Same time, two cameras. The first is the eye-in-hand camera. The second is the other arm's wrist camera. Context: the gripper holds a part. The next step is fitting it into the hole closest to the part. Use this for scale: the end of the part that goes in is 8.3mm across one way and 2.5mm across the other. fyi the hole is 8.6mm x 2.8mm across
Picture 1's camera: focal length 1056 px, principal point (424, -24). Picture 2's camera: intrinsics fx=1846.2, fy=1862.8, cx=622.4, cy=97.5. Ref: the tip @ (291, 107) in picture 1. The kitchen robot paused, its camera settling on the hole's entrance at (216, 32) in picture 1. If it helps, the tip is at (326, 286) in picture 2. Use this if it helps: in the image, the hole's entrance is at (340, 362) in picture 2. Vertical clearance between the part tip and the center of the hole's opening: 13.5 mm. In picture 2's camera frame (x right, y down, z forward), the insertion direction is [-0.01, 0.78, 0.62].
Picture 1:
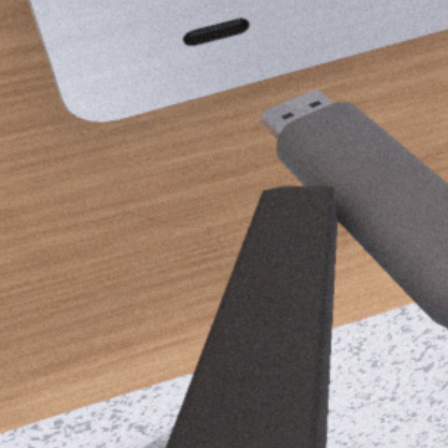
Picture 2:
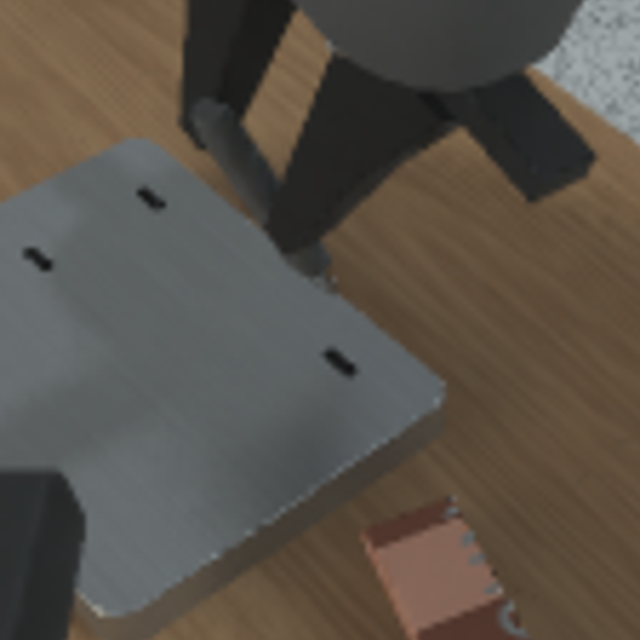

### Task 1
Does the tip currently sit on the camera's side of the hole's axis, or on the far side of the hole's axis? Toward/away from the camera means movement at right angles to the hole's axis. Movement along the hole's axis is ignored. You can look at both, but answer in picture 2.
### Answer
Far side
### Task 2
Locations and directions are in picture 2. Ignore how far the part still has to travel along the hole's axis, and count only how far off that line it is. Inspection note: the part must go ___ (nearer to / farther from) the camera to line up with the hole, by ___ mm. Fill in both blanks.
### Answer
Nearer to, 6.2 mm
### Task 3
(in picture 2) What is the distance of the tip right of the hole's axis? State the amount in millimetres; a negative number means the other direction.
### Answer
-0.8
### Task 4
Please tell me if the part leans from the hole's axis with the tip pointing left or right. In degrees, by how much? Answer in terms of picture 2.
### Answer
20° right
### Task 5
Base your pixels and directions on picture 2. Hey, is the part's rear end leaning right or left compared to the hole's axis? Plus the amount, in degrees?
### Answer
20° left
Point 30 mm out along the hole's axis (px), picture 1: (281, 212)
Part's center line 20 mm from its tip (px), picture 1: (372, 183)
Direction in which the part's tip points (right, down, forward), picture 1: [-0.53, -0.30, 0.79]
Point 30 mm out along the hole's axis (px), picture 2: (325, 241)
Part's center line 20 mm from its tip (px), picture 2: (276, 213)
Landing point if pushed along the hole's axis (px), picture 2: (333, 339)
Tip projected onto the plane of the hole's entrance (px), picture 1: (262, 36)
